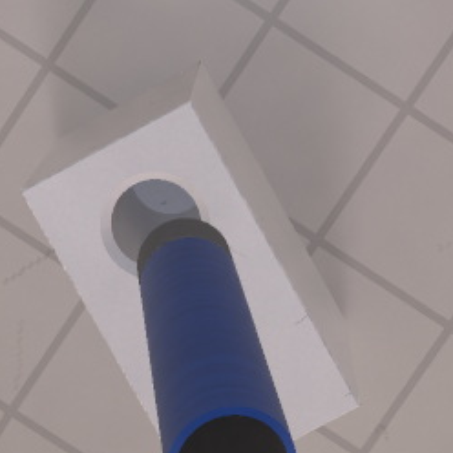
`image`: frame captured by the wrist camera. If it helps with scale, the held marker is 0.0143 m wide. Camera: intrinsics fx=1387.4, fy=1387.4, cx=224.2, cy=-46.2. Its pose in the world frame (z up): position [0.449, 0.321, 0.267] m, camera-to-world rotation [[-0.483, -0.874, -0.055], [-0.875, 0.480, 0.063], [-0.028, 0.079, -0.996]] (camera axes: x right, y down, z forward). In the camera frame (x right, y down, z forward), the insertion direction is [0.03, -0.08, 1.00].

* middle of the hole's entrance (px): [155, 226]
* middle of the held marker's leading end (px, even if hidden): [183, 261]
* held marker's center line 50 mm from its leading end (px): [219, 415]
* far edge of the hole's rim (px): [144, 269]
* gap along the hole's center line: 19.5 mm
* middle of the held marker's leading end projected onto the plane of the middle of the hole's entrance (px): [190, 225]
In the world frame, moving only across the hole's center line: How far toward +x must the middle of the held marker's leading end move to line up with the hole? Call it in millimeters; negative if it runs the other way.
2.8
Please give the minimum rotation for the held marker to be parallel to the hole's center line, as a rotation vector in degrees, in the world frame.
[-5, 7, 0]
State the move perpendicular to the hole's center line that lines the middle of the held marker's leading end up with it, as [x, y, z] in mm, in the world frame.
[2.8, 5.2, 0.0]
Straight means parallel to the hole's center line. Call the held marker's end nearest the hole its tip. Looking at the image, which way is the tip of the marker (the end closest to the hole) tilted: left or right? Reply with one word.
left
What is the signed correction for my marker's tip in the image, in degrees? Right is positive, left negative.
9°
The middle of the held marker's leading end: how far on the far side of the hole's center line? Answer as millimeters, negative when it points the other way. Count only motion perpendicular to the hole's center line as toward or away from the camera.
-1.5
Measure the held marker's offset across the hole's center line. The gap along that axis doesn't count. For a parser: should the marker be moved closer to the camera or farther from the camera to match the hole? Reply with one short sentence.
It should be moved farther from the camera.
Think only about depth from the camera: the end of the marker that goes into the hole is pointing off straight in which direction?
Toward the camera
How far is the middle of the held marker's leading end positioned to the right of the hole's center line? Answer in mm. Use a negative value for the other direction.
5.7
